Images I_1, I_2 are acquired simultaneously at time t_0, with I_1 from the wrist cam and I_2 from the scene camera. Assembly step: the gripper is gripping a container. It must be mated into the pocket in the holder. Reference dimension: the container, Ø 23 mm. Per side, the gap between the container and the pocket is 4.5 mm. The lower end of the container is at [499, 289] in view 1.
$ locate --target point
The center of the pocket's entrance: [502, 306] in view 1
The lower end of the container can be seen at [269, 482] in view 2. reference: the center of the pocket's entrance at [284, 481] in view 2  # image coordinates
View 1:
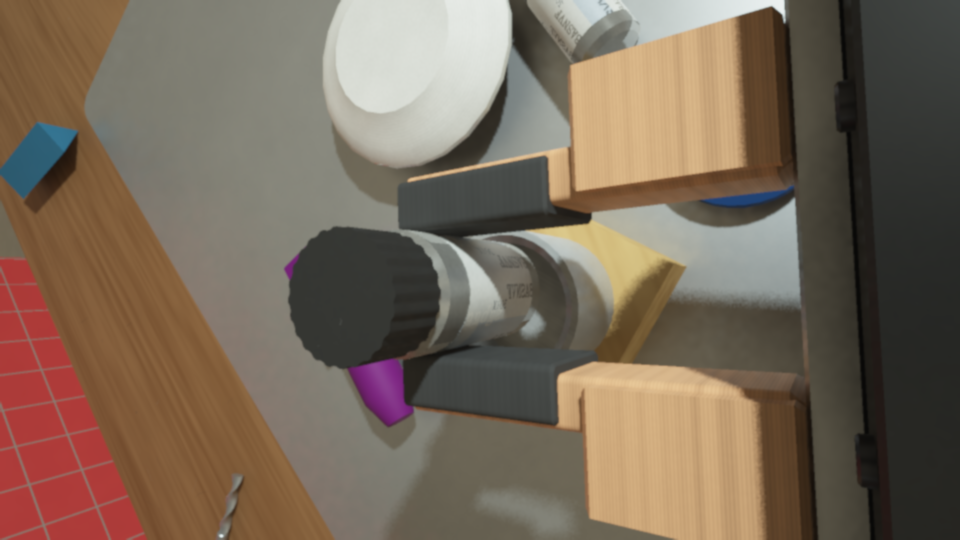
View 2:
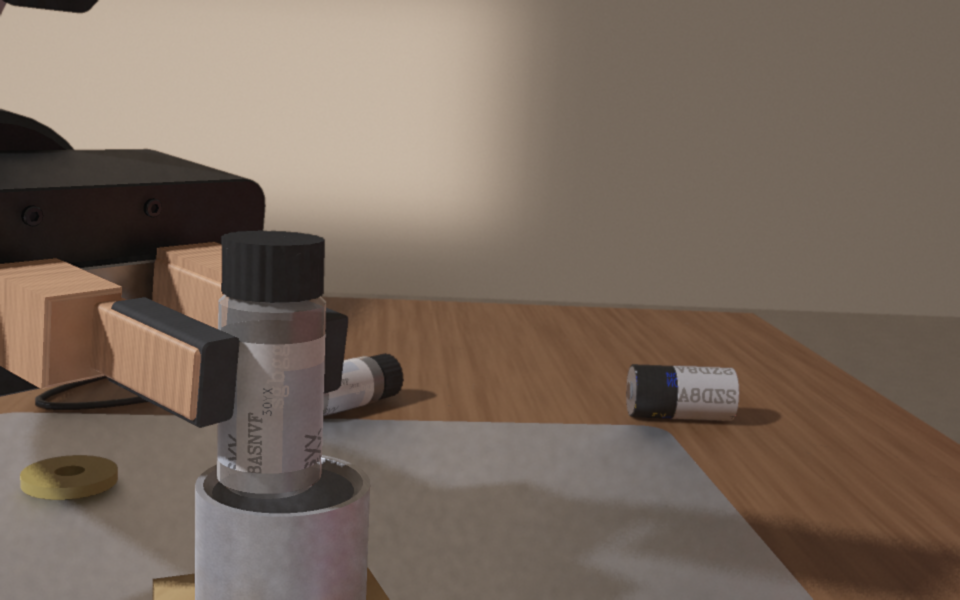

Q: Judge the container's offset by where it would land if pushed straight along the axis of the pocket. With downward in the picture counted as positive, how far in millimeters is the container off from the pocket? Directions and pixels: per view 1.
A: -4.4 mm

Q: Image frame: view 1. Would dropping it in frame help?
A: Yes

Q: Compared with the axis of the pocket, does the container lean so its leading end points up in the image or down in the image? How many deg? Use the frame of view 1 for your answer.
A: 0°
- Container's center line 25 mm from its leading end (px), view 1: [445, 291]
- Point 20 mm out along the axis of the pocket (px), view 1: [461, 311]
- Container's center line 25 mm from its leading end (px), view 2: [271, 375]
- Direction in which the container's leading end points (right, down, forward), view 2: [-0.06, 0.98, 0.20]
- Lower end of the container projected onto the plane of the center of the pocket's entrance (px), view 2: [269, 487]
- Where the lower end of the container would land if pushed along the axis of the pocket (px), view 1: [501, 288]
